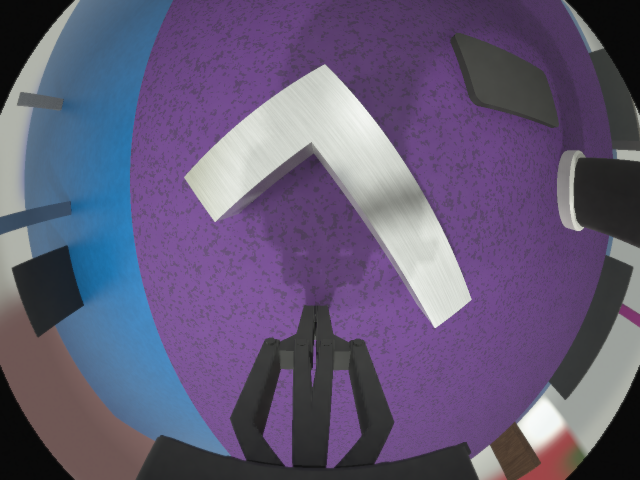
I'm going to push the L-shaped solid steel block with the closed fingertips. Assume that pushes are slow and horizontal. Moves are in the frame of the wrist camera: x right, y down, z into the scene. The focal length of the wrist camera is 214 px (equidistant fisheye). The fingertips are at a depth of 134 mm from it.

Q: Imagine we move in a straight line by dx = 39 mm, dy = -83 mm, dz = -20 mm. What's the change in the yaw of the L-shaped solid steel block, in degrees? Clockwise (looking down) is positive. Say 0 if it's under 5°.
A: -28

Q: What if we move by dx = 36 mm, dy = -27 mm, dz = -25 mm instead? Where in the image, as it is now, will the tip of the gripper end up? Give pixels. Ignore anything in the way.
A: (382, 279)

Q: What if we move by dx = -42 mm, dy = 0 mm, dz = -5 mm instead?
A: (251, 314)
